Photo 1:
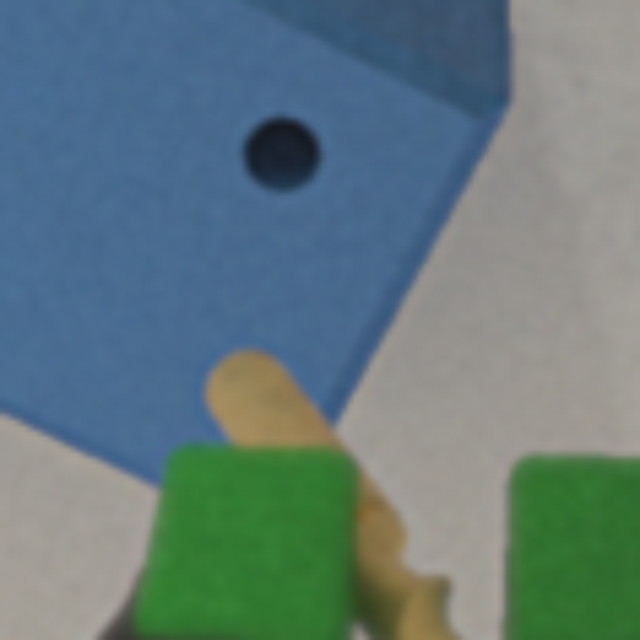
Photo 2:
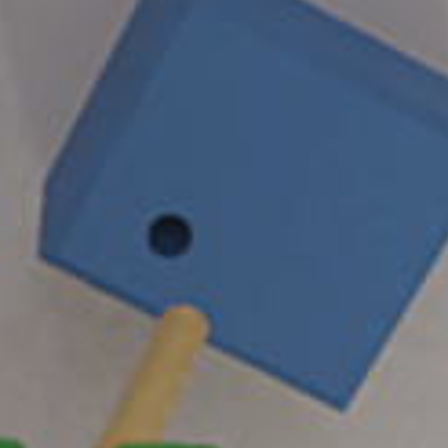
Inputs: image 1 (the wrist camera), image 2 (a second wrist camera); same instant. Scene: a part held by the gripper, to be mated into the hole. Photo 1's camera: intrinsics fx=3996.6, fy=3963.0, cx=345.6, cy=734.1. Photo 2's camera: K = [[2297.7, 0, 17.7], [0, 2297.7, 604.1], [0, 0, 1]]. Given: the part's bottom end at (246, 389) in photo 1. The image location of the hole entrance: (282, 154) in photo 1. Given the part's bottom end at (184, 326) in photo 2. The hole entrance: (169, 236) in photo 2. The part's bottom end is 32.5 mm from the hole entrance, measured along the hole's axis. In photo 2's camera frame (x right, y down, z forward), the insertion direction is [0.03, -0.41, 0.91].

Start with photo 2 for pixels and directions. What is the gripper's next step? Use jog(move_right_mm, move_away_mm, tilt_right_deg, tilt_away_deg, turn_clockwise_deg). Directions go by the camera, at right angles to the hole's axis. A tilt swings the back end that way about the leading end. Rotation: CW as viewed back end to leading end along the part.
jog(-0.3, 1.7, 13, -4, 0)
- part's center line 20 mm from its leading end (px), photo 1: (328, 500)
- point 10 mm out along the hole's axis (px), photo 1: (272, 209)
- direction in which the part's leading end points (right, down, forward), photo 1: [-0.19, -0.31, 0.93]
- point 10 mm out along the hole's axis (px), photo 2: (173, 267)
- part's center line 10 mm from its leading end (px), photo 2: (158, 379)
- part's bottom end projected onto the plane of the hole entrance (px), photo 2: (171, 217)
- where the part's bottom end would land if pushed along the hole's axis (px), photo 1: (280, 185)
